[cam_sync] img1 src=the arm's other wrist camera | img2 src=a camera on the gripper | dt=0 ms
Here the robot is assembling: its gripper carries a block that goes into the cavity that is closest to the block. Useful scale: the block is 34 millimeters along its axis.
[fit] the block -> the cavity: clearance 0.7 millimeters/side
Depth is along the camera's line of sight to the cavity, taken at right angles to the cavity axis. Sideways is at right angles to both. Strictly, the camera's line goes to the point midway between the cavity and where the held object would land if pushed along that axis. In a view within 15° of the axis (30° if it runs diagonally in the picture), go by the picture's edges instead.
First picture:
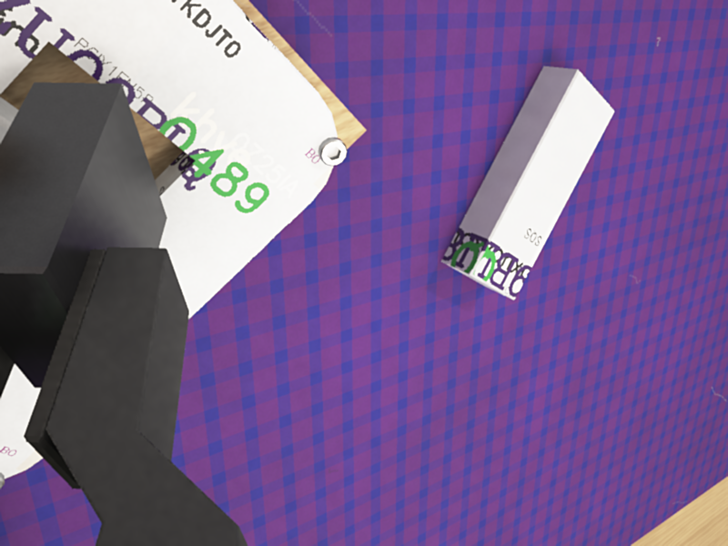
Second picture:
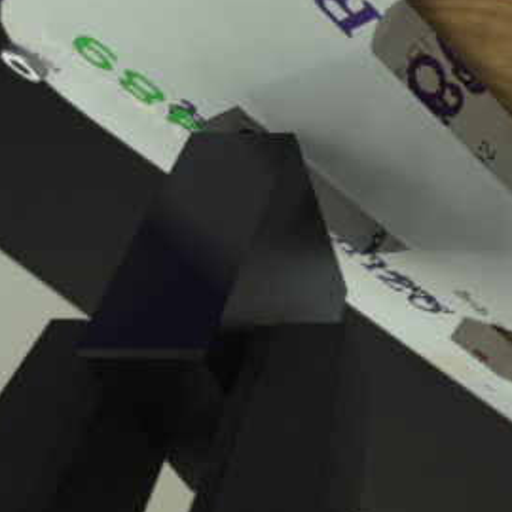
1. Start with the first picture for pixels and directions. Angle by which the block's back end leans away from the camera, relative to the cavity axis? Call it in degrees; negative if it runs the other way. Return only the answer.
19
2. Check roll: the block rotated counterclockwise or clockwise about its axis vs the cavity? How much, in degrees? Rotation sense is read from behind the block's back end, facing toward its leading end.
clockwise, 36 degrees
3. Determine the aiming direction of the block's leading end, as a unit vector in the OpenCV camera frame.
[0.01, -0.78, 0.62]
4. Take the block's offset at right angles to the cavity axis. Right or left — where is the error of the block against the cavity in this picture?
Right
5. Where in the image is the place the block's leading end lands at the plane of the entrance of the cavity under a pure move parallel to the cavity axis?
[106, 140]
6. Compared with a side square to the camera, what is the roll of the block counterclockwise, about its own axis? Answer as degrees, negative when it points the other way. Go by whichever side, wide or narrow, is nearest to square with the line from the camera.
31
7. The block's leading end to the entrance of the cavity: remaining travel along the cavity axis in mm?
5.6 mm
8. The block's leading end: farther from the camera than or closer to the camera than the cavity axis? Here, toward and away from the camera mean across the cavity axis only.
farther
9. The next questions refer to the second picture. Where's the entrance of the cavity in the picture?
[307, 190]
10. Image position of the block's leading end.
[278, 216]
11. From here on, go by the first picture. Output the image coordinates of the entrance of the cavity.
[100, 135]
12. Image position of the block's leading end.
[108, 154]
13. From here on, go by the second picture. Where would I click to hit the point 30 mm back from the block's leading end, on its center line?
[209, 400]
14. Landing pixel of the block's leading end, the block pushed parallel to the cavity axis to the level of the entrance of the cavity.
[300, 184]
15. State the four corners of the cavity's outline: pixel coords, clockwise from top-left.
[194, 125], [237, 105], [411, 250], [361, 255]
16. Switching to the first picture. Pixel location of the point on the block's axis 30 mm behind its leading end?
[49, 309]
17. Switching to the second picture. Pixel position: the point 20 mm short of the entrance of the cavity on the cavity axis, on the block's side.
[229, 311]
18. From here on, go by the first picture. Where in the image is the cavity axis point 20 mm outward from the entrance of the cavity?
[106, 191]
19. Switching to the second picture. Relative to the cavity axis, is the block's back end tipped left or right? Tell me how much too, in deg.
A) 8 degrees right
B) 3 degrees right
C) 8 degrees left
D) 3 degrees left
A
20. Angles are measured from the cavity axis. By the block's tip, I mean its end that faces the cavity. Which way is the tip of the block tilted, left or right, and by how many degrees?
Left, 8 degrees
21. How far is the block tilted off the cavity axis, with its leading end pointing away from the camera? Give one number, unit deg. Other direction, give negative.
25
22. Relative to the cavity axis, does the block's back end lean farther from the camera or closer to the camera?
closer
